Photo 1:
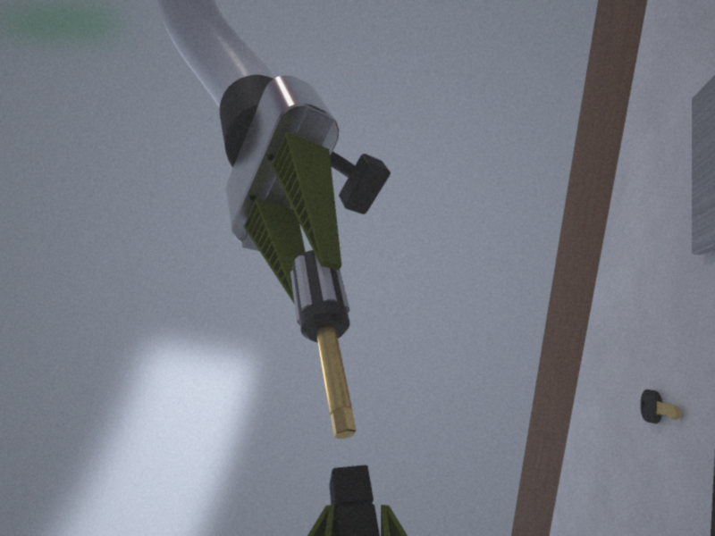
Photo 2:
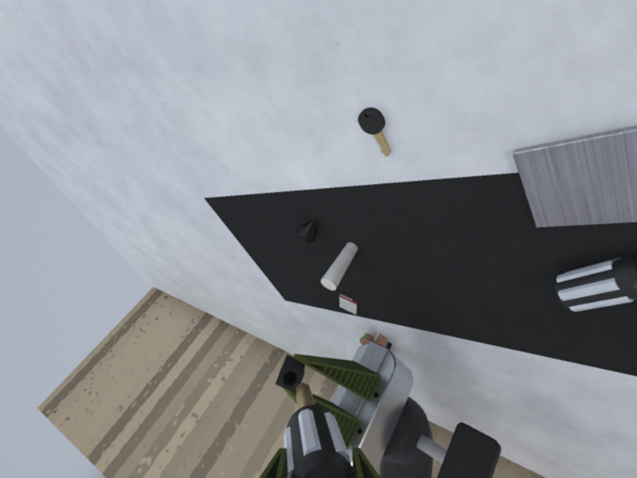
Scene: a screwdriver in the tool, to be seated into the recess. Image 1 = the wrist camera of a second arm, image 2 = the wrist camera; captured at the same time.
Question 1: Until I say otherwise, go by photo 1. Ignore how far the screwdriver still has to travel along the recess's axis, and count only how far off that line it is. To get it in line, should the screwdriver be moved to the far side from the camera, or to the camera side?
To the far side from the camera, 10 mm.
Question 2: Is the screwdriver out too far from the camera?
No
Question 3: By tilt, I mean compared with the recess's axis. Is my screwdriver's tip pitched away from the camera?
Yes.
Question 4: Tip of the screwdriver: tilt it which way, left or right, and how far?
3° to the left
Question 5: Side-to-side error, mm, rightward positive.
1 mm
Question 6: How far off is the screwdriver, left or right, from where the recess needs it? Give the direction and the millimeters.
1 mm right
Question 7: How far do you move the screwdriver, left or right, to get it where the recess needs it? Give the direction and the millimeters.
1 mm left
